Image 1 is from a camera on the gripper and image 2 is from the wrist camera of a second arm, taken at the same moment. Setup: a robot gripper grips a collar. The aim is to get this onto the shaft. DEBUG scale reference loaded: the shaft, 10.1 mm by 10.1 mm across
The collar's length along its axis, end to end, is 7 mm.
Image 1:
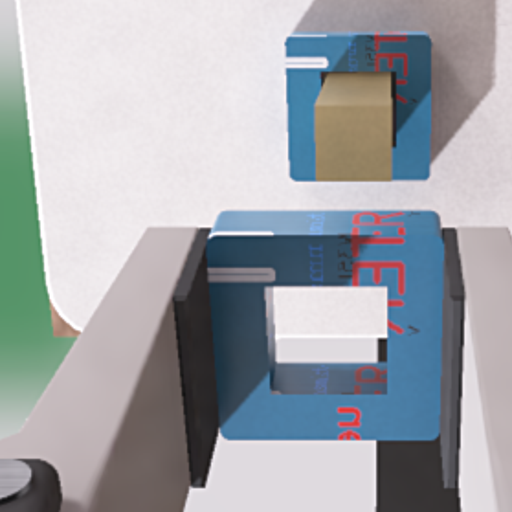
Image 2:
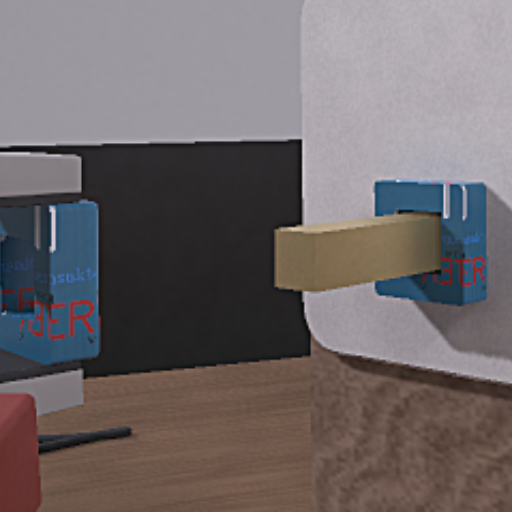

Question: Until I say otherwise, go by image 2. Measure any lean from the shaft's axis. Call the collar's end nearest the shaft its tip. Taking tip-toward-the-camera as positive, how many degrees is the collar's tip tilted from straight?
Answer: 6 degrees
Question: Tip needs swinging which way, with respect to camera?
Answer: Away from the camera.
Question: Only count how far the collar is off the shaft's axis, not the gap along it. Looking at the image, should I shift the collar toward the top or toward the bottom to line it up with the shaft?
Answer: Shift it toward the bottom of the image.
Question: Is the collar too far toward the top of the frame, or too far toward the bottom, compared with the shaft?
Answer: Too far toward the top
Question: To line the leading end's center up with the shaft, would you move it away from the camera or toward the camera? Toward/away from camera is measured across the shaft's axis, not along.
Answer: Toward
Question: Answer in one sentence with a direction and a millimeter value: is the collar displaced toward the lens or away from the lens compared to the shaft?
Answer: It is displaced 11.0 mm away from the lens.
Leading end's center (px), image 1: [330, 311]
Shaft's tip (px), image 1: [353, 144]
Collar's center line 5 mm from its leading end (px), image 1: [328, 332]
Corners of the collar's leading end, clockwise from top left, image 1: [215, 209], [440, 209], [436, 406], [229, 406]
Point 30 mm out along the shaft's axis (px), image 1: [345, 191]
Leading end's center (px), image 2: [64, 272]
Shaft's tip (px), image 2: [294, 260]
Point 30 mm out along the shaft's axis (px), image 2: [146, 283]
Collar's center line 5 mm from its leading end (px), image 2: [32, 275]
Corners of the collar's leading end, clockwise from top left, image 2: [31, 193], [98, 201], [100, 358], [33, 336]
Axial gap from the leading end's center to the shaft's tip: 36.7 mm
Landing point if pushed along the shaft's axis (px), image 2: [250, 246]
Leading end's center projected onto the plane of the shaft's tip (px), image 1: [343, 228]
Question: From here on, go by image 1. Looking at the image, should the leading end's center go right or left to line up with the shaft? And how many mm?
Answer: Right, 1.5 mm
